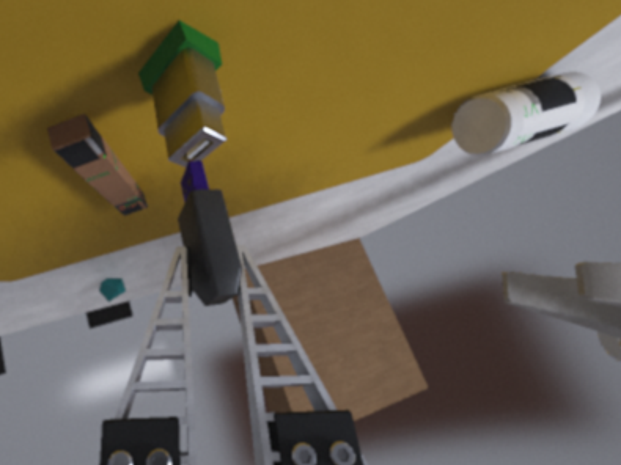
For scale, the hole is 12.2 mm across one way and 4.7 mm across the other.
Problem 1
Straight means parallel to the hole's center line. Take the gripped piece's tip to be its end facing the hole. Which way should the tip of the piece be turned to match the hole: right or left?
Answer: Right
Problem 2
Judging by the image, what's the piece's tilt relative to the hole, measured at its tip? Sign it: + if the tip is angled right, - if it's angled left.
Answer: -2°
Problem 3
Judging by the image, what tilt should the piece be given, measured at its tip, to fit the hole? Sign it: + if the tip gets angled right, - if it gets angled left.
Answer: 2°
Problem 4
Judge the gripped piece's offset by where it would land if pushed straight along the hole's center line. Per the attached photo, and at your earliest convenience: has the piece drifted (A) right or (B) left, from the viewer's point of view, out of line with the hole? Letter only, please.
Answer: B
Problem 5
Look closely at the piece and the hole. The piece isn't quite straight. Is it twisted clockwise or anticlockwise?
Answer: anticlockwise
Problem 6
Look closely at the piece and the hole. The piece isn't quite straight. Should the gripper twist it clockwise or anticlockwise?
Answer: clockwise
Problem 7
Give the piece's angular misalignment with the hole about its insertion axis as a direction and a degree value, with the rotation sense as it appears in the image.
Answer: anticlockwise 27 deg
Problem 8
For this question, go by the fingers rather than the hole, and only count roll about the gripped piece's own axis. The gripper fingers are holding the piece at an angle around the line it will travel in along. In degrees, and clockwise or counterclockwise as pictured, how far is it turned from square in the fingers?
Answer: 13 degrees, clockwise
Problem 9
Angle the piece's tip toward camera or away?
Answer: away
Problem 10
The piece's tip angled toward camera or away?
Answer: toward
